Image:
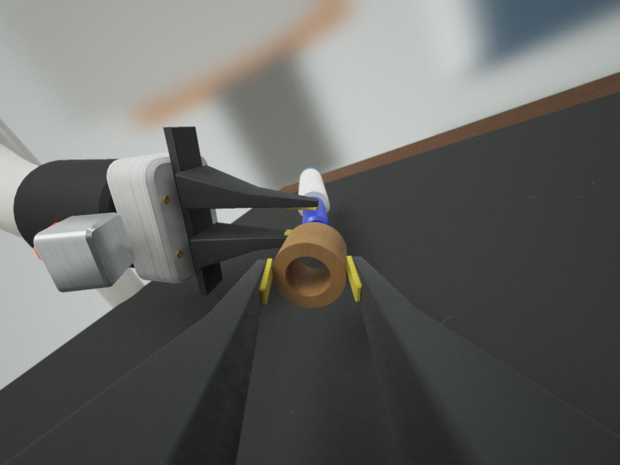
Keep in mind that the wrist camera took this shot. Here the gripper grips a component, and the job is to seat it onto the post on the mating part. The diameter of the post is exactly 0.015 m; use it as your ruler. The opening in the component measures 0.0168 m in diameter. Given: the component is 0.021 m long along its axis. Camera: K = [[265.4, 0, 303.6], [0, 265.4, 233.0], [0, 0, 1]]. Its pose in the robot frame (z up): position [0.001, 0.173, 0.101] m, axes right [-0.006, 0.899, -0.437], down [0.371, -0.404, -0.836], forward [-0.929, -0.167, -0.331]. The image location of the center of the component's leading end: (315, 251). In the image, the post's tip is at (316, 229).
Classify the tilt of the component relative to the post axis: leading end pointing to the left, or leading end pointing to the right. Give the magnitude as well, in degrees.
9.5° right
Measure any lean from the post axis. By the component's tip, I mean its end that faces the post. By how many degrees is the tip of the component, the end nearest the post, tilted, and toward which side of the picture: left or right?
9.5° to the right
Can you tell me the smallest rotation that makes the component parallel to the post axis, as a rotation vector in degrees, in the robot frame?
[0, 4, 9]
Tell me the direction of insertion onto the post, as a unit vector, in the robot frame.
[-1.00, 0.00, 0.01]
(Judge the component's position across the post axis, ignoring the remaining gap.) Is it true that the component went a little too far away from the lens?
No
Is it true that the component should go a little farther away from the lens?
Yes
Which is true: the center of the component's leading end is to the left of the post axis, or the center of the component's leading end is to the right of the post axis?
Left
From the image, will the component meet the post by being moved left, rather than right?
No
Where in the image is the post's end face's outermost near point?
(315, 219)
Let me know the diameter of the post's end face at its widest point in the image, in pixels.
21
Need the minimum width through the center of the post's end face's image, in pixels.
20
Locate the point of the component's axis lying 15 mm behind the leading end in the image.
(310, 268)
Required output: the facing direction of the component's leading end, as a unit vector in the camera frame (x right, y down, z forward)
[0.17, -0.38, 0.91]
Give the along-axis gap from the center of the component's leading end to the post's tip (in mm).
29.0
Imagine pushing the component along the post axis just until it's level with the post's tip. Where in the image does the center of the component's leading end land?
(313, 227)
